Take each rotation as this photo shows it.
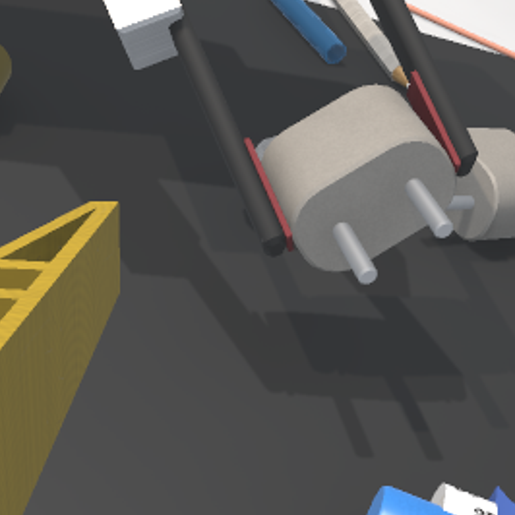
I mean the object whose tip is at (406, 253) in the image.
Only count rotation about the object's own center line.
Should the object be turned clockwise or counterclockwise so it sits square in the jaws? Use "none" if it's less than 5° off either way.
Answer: clockwise
